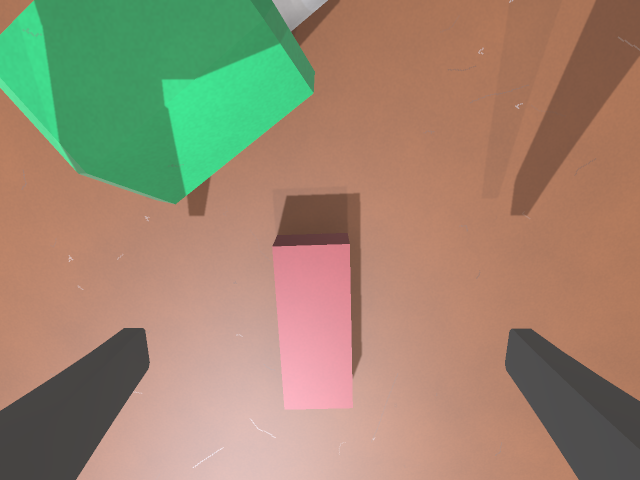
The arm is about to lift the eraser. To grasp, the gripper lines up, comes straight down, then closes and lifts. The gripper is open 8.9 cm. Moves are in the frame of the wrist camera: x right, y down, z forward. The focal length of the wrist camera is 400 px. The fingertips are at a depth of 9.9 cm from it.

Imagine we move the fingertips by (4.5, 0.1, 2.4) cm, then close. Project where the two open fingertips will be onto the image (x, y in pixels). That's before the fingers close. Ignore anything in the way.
(325, 328) and (616, 328)

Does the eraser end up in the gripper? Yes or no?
No

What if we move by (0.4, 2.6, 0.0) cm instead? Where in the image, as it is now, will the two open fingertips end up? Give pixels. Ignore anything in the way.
(162, 450) and (522, 453)

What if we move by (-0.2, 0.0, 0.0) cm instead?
(140, 346) and (499, 347)
